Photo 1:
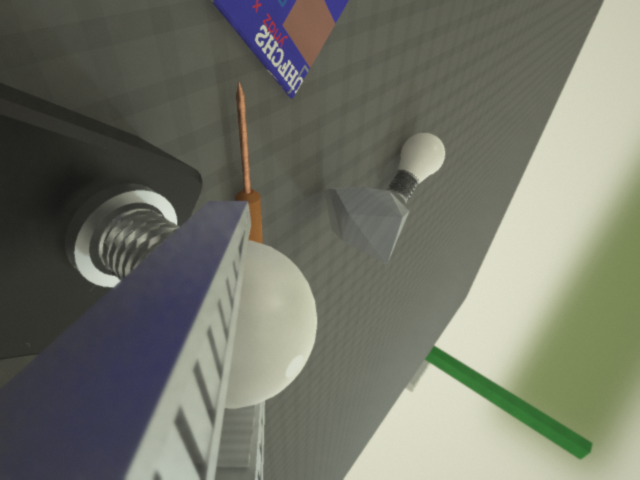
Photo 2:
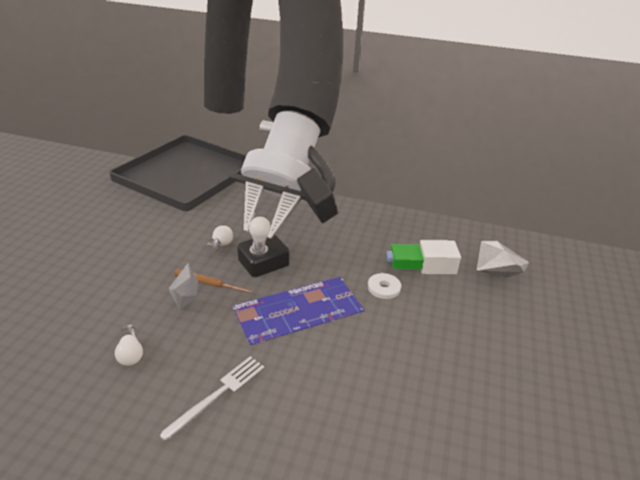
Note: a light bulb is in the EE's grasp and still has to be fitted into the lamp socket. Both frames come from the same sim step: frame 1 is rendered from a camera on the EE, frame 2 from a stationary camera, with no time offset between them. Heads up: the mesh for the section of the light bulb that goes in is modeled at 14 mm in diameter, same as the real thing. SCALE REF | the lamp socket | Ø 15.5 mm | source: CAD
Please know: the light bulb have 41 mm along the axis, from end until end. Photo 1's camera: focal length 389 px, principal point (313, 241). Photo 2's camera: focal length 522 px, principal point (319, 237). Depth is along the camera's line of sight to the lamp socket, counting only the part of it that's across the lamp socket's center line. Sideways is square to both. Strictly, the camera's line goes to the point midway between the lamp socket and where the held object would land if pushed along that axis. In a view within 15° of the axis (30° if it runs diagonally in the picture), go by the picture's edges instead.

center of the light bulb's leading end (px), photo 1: (134, 240)
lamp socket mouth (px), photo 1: (131, 240)
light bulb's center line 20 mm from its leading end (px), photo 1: (198, 290)
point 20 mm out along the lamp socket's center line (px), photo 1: (199, 293)
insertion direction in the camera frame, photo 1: [-0.77, -0.44, 0.45]
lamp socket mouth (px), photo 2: (258, 249)
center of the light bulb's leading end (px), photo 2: (258, 248)
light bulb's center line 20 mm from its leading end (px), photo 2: (259, 234)
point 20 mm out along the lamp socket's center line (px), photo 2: (258, 234)
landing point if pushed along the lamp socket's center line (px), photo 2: (258, 249)
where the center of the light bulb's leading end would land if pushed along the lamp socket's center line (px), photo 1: (132, 239)

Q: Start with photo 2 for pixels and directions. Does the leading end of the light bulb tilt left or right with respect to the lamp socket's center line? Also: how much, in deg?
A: left, 4 degrees

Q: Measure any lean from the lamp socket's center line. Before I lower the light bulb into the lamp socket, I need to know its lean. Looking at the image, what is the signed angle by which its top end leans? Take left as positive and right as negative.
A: -4°

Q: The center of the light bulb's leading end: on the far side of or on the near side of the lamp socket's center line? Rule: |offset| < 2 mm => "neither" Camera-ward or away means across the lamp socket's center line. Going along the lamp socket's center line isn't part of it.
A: neither
